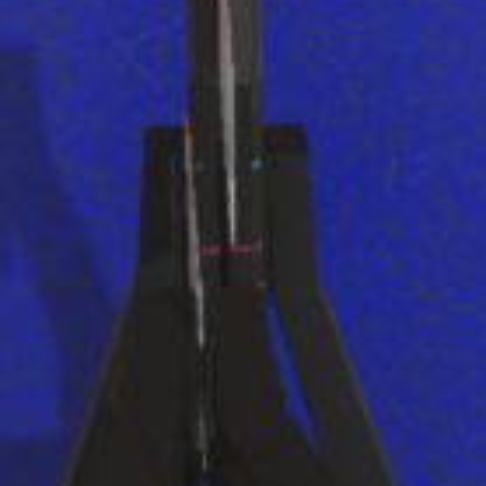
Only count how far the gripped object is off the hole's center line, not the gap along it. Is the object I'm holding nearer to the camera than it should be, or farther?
It's nearer than it should be.
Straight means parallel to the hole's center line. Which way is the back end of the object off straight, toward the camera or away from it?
Toward the camera, by 2°.
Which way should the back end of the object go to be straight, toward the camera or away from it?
Away from the camera, by 2°.
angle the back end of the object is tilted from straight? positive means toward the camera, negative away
+2°
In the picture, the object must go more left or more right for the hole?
More right
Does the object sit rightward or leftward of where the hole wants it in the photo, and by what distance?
Leftward, 5.4 mm
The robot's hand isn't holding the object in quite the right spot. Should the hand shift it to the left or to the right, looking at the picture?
It should shift it to the right.
